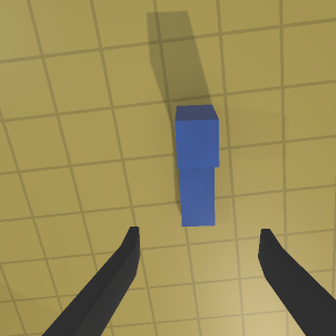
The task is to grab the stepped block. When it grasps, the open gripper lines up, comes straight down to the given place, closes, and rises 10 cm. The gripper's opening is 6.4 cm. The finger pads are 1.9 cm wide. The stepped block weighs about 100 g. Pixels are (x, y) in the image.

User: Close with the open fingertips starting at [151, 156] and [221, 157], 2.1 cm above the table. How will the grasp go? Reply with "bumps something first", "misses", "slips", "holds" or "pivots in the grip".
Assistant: holds
